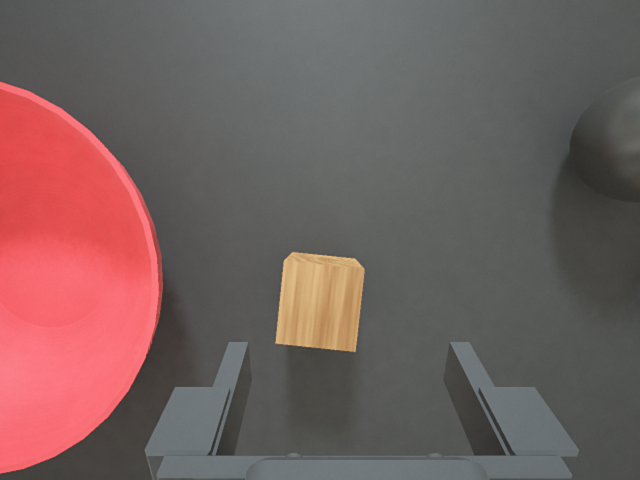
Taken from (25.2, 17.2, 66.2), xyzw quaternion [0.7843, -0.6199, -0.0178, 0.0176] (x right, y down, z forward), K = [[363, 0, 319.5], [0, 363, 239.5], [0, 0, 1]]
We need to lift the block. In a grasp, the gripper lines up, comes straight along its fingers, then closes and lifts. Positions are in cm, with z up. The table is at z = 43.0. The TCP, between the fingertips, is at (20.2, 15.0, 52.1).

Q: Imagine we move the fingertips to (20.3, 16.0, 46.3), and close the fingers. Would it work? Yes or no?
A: Yes

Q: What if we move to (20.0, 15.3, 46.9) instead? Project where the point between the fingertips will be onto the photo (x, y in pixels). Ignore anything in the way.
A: (334, 325)

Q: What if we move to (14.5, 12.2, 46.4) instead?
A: (365, 428)
